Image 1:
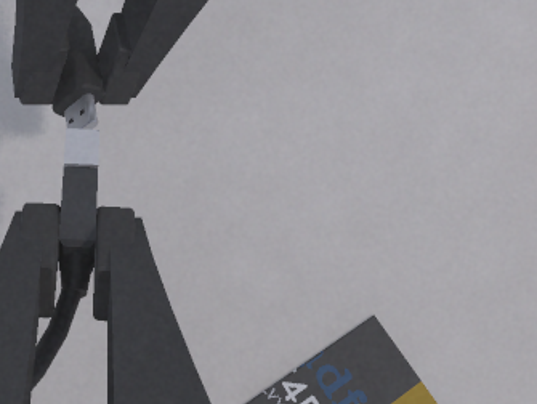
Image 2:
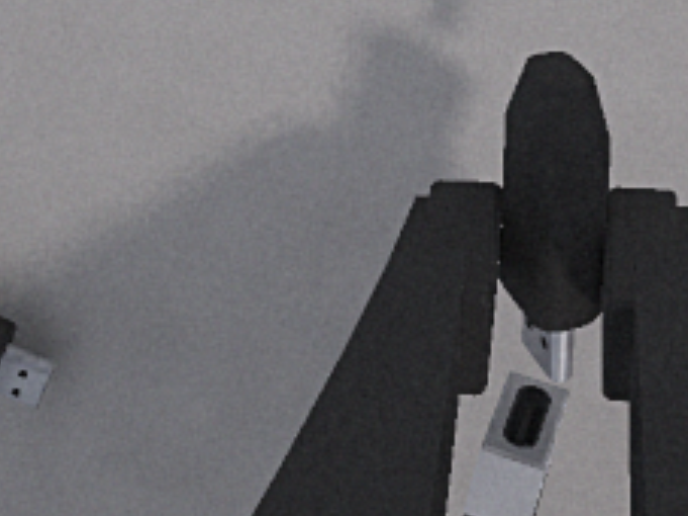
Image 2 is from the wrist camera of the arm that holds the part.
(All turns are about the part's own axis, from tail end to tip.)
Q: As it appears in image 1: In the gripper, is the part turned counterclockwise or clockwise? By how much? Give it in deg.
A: 28° clockwise

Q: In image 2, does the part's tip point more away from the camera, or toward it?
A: away

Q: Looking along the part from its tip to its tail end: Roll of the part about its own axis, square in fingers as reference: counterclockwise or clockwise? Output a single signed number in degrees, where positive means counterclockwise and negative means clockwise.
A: -28
